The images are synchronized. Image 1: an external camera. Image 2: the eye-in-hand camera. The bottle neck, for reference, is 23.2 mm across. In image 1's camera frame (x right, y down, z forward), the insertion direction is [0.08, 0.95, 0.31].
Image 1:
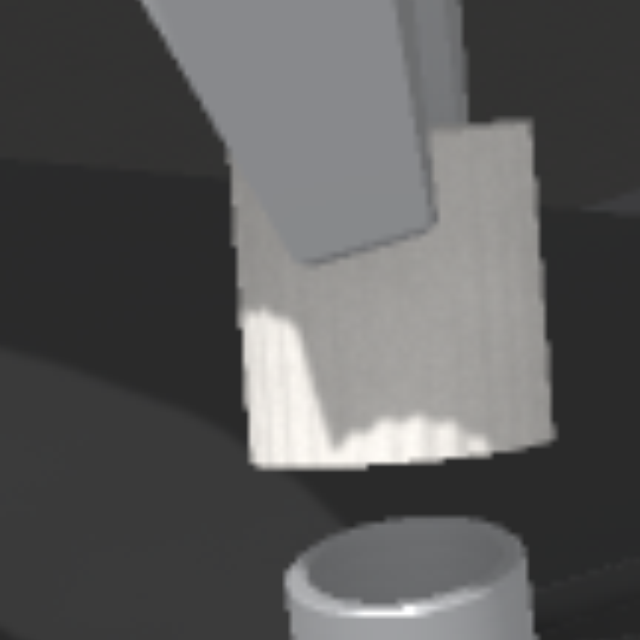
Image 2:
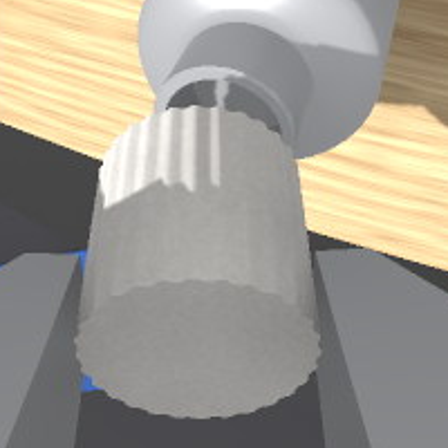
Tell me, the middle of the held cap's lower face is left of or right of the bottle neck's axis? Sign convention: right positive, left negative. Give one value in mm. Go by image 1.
+1.1
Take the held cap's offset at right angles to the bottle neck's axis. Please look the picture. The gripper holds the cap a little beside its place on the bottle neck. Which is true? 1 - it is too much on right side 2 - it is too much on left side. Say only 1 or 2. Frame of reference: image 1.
1
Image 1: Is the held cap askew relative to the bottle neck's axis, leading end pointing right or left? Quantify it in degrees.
Left, 3°
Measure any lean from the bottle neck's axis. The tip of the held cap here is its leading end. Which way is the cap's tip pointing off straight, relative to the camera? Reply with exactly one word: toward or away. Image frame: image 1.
toward
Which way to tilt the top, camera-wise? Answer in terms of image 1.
Toward the camera.
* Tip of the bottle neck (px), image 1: (405, 562)
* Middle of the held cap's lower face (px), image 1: (402, 450)
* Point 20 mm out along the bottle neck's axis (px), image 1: (381, 372)
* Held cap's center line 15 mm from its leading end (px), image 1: (391, 295)
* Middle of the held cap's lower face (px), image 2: (199, 184)
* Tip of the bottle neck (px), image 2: (222, 130)
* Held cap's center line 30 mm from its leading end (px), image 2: (197, 351)
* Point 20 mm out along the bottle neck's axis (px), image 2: (180, 216)
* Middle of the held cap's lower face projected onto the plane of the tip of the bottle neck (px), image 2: (222, 136)
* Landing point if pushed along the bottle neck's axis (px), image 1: (416, 561)
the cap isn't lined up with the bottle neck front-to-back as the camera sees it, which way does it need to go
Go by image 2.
forward, toward the camera
